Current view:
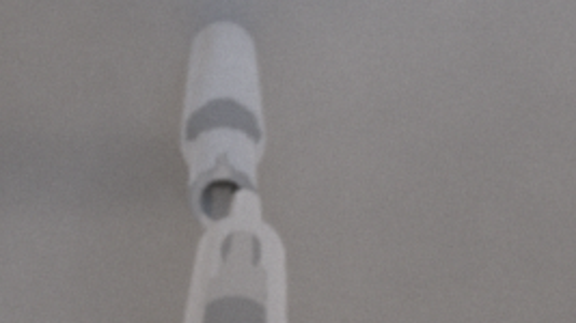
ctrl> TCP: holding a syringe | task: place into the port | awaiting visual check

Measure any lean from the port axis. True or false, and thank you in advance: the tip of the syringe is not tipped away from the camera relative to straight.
False

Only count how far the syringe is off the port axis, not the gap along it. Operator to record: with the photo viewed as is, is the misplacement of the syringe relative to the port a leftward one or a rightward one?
Rightward

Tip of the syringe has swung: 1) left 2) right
2

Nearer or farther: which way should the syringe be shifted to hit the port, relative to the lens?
Farther

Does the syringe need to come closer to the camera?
No.
